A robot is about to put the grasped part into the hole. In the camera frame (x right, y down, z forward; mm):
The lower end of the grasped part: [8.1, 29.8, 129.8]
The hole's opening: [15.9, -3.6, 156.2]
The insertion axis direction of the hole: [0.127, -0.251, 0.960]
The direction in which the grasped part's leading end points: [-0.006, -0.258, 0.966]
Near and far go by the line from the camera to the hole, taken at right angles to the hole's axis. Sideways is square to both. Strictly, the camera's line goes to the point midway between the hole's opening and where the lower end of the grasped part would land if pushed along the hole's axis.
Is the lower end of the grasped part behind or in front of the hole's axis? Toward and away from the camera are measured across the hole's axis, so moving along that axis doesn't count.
Behind
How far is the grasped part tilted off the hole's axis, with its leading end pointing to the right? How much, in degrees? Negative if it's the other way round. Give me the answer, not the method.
-8
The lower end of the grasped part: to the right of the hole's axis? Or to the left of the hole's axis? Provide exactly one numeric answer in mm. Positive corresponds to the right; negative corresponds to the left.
-0.7
